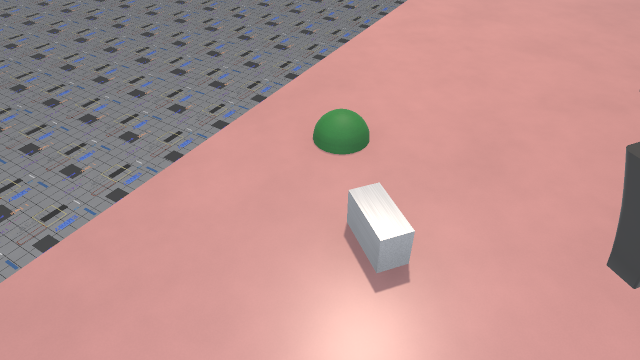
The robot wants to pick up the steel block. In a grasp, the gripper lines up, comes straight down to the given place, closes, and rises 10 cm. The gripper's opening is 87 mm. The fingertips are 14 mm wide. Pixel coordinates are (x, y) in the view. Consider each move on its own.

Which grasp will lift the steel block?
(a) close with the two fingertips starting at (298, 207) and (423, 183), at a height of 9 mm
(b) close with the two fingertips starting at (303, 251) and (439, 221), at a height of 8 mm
(b)
